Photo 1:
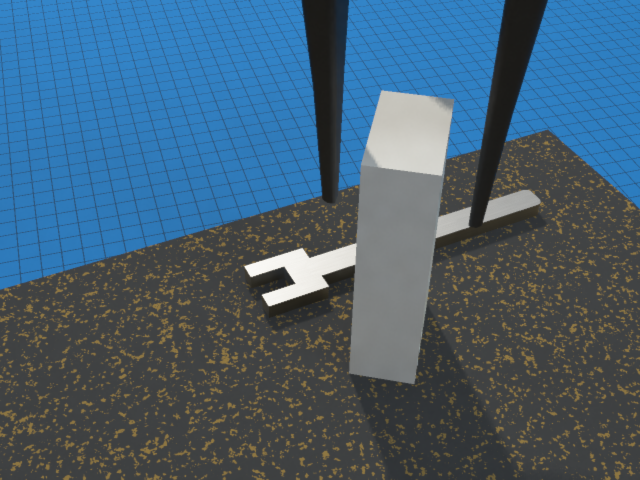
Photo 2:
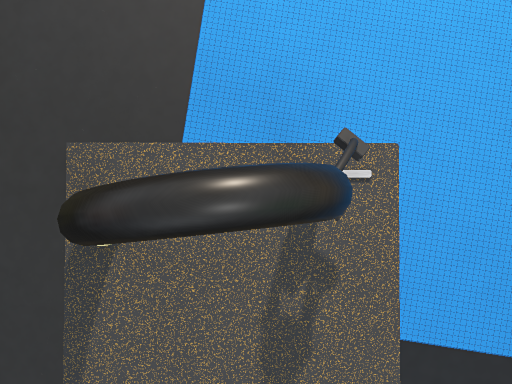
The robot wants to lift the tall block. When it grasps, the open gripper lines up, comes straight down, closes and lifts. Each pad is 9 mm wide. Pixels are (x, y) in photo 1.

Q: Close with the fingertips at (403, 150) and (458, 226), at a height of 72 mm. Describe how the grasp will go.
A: It slips out as the fingers close.
